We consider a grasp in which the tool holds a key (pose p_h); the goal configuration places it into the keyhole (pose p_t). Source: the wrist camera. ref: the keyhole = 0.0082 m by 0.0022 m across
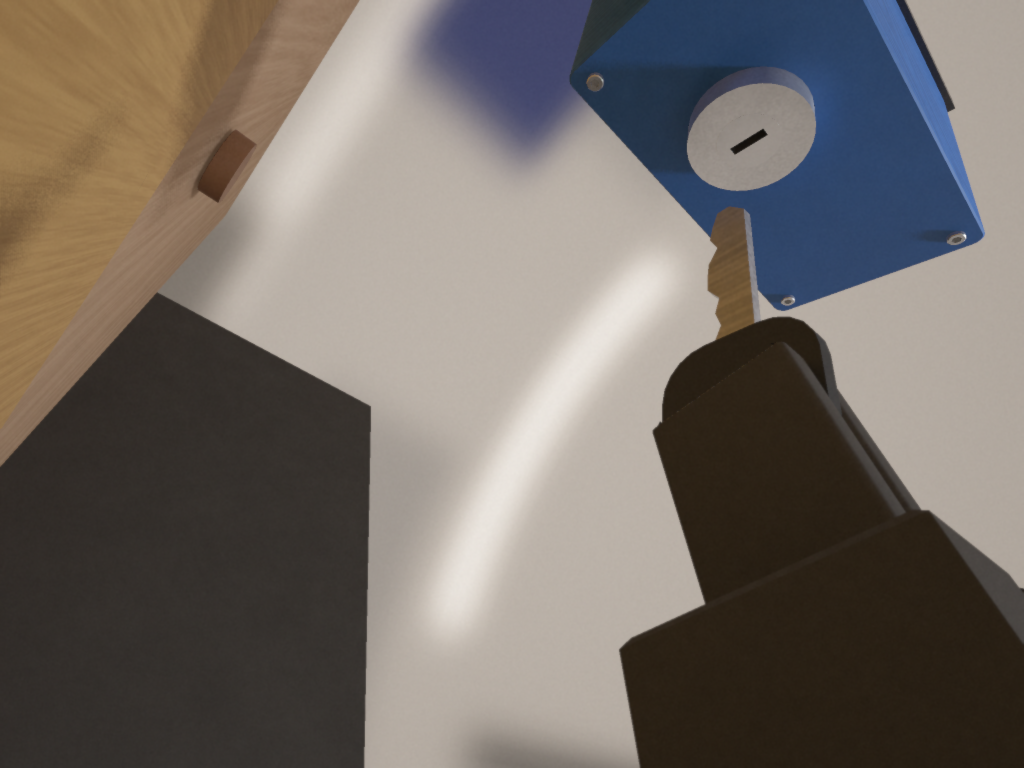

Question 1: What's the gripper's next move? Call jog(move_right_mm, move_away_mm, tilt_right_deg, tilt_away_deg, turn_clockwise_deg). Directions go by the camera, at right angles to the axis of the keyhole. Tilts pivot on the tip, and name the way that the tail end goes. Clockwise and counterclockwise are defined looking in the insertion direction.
jog(4.1, 11.1, -4, 0, 3)
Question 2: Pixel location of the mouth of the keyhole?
(748, 141)
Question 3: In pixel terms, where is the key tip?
(726, 213)
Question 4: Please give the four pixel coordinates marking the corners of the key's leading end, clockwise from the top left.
(717, 213), (728, 206), (735, 212), (723, 219)
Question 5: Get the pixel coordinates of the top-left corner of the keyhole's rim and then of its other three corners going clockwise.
(729, 148), (763, 128), (768, 134), (734, 154)
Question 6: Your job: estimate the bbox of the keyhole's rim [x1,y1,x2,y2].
[729, 128, 768, 154]
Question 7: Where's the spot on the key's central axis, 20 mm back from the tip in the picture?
(731, 292)
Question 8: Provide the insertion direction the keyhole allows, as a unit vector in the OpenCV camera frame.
[0.22, -0.84, 0.50]
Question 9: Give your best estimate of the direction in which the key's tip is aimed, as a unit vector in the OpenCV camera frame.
[0.16, -0.83, 0.53]
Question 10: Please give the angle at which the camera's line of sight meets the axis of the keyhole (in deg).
35°
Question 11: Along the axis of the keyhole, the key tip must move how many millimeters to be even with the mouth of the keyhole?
36.8 mm
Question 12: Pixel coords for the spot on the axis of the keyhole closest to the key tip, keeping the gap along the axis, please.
(748, 254)
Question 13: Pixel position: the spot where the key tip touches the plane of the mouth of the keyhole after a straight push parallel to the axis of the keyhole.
(729, 100)
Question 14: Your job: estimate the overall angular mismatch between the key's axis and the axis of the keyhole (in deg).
4°
